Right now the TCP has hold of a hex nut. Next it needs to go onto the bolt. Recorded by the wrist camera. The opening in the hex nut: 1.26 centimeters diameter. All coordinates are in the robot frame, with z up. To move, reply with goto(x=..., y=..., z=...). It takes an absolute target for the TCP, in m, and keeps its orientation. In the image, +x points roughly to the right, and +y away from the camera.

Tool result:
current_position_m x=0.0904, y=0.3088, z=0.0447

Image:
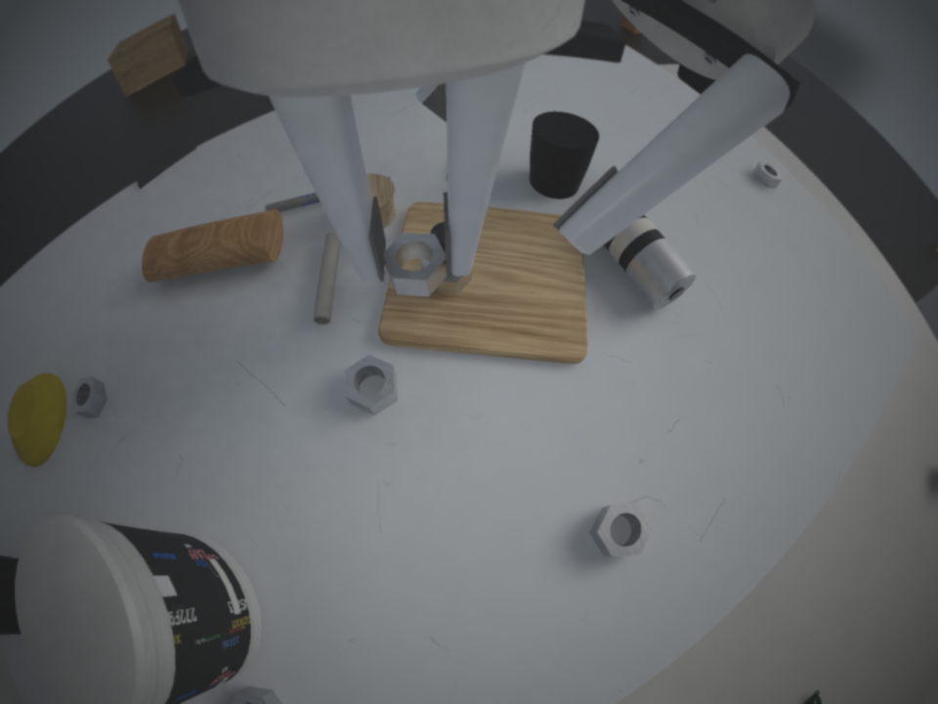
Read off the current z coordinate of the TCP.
0.0447

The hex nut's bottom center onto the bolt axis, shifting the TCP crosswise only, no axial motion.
goto(x=0.1012, y=0.3300, z=0.0447)
